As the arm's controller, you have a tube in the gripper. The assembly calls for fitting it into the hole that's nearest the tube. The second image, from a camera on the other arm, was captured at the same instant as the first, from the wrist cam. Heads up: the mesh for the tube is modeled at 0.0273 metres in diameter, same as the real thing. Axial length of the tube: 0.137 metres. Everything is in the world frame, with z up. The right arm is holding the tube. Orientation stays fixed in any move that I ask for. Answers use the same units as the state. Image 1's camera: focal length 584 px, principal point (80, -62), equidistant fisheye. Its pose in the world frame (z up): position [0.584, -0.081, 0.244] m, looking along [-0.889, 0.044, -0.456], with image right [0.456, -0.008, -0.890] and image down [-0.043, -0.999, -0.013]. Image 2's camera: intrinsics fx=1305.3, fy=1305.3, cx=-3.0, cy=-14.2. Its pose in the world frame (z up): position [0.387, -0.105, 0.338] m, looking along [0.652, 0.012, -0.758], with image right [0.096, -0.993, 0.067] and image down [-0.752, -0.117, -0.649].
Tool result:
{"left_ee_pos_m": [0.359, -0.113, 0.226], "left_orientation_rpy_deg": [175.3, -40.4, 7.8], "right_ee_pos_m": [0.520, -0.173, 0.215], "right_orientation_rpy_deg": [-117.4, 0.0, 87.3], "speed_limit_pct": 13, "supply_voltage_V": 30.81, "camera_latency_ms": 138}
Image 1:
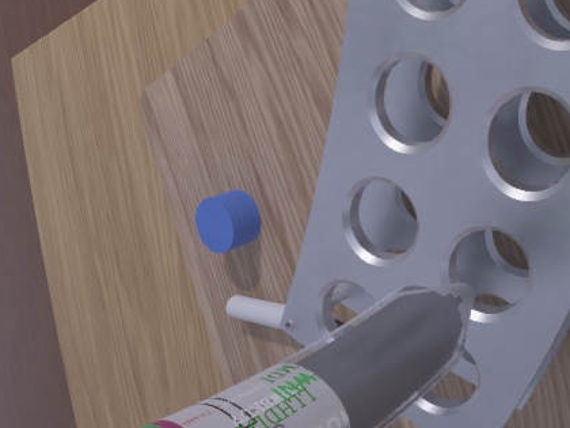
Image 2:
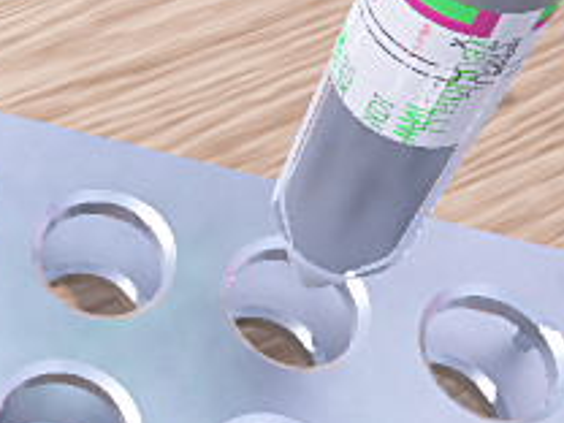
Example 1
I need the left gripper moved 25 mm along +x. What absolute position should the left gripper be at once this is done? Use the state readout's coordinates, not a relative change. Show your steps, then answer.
Now at [0.359, -0.113, 0.226]
Move by [0.025, 0.000, 0.000]
x: 0.359 + 0.025 = 0.384
y: -0.113 + 0.000 = -0.113
z: 0.226 + 0.000 = 0.226
=> [0.384, -0.113, 0.226]
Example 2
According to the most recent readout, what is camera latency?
138 ms
